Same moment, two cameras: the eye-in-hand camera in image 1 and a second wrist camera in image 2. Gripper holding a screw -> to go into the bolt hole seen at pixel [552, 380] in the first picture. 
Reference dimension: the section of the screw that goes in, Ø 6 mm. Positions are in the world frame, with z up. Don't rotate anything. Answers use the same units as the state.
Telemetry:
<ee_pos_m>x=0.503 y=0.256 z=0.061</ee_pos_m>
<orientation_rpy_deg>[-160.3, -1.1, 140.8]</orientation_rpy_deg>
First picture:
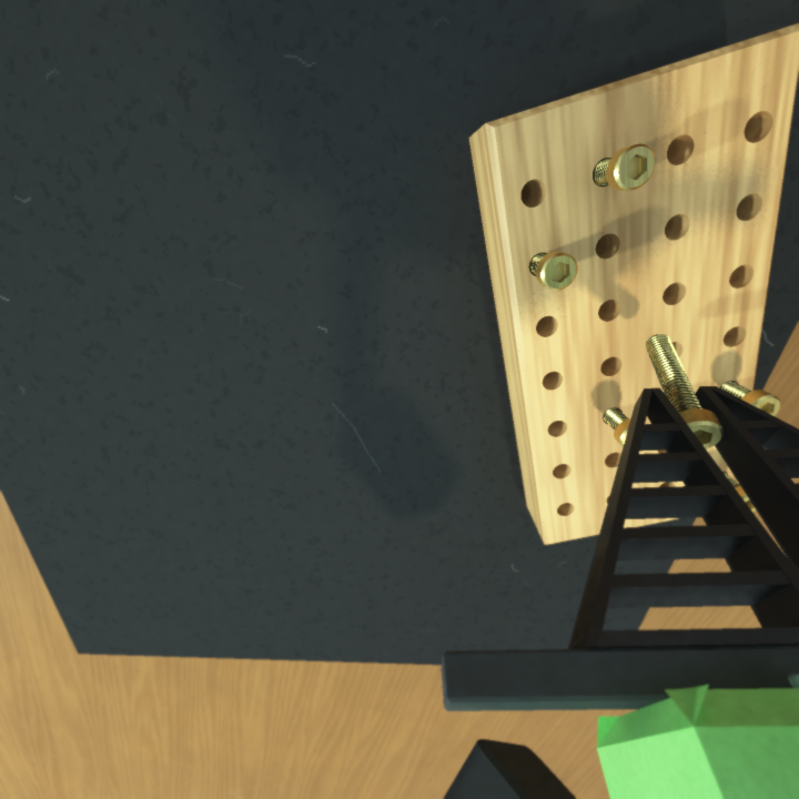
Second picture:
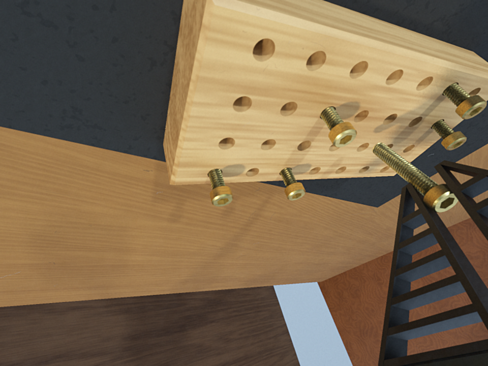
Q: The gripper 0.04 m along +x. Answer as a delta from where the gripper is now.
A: x=0.040 y=0.000 z=0.000
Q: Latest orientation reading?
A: [-160.3, -1.1, 140.8]
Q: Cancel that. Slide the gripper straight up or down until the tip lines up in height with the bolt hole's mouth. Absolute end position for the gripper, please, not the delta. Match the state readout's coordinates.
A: x=0.503 y=0.256 z=0.050
